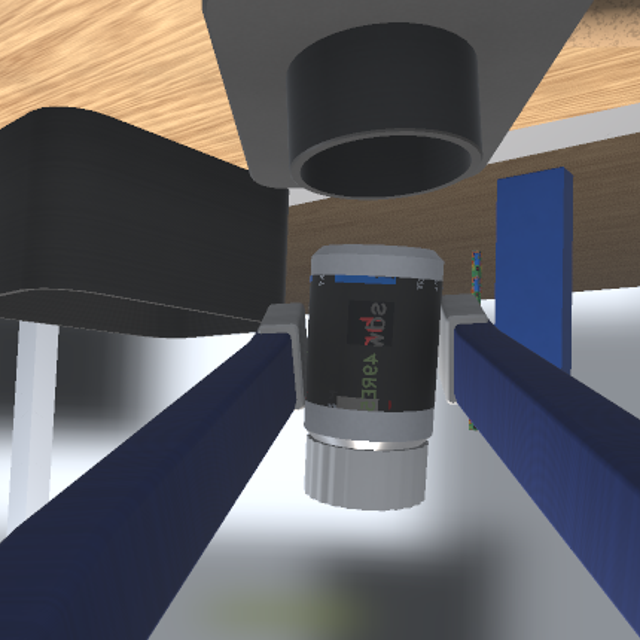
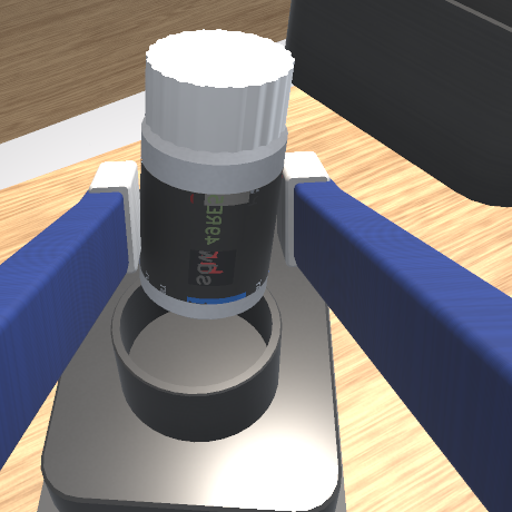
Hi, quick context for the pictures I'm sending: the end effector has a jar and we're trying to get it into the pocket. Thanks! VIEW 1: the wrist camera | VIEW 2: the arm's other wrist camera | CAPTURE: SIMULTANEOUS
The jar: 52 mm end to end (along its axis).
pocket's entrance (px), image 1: (384, 170)
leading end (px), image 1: (377, 249)
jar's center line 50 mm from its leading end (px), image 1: (364, 484)
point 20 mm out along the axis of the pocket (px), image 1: (389, 262)
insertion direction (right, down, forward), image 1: [-0.04, -1.00, 0.06]
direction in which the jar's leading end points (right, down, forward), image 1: [0.05, -0.99, -0.11]
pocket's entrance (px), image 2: (195, 321)
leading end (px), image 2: (202, 283)
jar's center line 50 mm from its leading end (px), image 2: (218, 66)
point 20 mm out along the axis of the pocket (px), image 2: (191, 265)
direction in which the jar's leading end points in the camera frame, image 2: [-0.01, 0.80, 0.59]
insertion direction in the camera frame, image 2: [0.09, 0.70, 0.71]
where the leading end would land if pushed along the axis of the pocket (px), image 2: (205, 332)
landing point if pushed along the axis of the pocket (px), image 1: (374, 165)
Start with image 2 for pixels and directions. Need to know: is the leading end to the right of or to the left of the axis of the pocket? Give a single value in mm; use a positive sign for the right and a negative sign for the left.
2.2
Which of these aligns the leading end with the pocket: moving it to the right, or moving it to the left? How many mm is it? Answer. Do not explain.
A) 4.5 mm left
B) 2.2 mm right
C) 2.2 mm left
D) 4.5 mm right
C
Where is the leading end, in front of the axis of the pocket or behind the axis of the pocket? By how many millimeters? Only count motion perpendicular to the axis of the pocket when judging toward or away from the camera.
in front, 3.5 mm
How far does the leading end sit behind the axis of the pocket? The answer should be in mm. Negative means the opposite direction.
-3.5
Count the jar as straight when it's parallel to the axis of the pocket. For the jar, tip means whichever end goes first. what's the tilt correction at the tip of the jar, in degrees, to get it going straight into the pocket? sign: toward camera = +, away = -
-9°
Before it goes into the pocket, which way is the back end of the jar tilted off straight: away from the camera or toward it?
The back end is tilted 9° away from the camera.
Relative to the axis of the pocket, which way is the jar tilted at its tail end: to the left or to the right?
right
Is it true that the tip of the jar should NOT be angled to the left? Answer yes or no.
yes
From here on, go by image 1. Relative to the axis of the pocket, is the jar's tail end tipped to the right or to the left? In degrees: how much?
left, 6°
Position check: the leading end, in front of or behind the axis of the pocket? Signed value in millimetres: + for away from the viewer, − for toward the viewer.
-3.5
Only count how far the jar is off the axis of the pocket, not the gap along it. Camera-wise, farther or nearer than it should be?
Nearer
